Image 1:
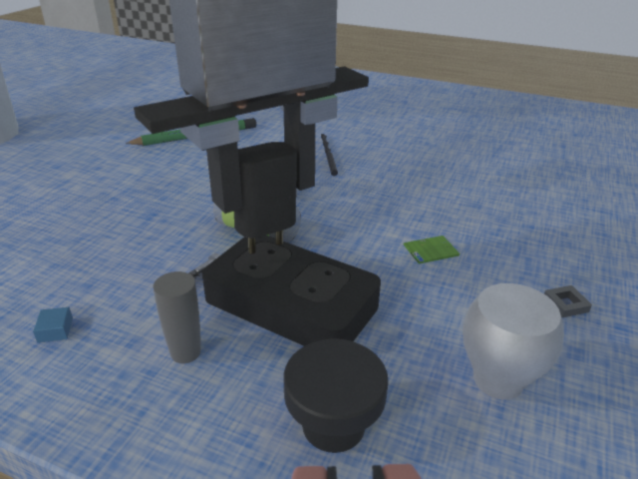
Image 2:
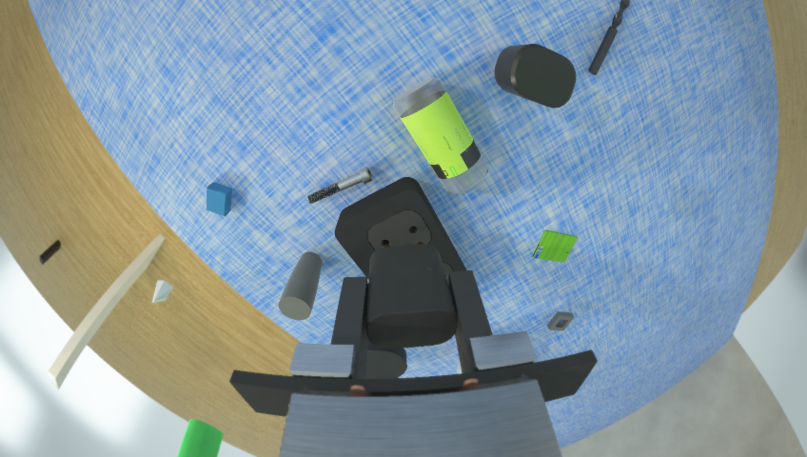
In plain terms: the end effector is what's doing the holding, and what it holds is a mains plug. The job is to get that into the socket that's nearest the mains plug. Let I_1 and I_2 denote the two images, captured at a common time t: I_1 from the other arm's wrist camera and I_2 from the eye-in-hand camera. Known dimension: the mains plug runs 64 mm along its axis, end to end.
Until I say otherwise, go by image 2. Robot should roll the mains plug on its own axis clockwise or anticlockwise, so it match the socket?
anticlockwise
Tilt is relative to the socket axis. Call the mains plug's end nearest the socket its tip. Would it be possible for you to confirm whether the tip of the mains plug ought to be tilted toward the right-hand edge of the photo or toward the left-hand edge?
It ought to be tilted toward the right-hand edge.
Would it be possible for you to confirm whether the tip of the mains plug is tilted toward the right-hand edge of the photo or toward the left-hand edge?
It is tilted toward the left-hand edge.
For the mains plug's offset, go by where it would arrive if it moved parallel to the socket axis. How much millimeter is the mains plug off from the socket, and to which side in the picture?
2 mm to the right
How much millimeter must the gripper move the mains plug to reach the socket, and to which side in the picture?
2 mm to the left
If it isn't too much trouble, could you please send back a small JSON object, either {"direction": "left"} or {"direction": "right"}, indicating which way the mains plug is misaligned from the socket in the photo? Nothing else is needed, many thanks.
{"direction": "right"}
